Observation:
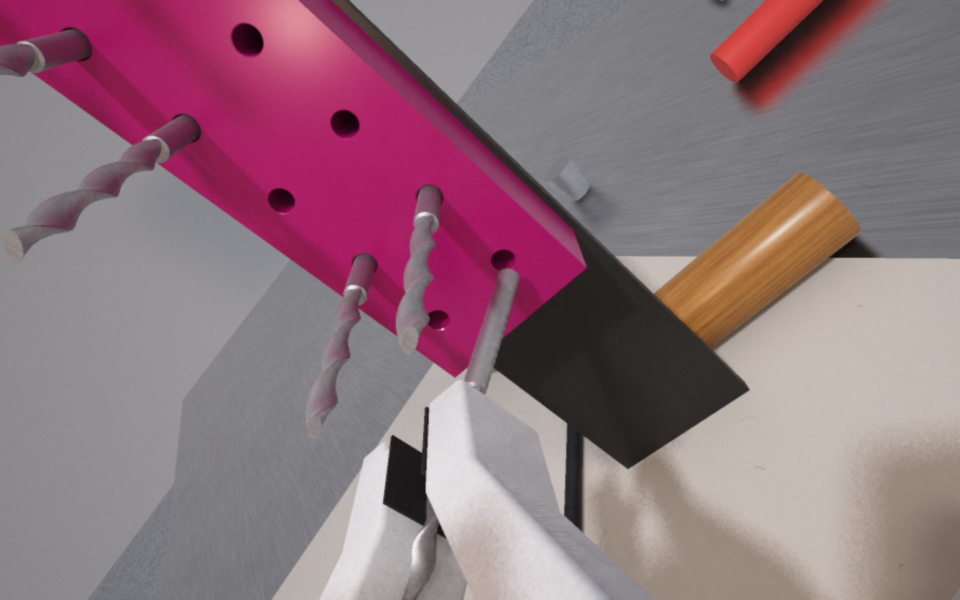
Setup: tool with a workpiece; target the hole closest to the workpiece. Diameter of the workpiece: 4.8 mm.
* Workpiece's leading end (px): (509, 274)
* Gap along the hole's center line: 2.9 mm
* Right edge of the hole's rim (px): (515, 259)
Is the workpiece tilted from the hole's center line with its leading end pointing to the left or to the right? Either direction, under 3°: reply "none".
Right
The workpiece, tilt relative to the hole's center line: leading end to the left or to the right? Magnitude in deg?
Right, 18°
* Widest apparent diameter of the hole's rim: 25 px
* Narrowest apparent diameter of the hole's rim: 22 px
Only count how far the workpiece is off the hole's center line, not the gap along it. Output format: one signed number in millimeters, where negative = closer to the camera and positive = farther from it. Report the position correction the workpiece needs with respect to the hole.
-2.1
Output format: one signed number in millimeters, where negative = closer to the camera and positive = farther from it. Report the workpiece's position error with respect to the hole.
2.1
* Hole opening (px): (503, 261)
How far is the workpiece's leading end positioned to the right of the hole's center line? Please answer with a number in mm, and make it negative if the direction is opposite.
+1.0
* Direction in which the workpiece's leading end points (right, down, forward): [0.26, -0.75, 0.61]
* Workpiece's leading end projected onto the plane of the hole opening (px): (508, 268)
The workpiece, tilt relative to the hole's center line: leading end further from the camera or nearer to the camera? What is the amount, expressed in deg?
Nearer, 17°
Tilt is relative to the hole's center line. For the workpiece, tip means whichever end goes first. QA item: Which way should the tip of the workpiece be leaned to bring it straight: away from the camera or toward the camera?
The tip should be leaned 17° away from the camera.
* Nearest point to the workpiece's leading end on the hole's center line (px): (504, 267)
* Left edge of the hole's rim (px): (491, 262)
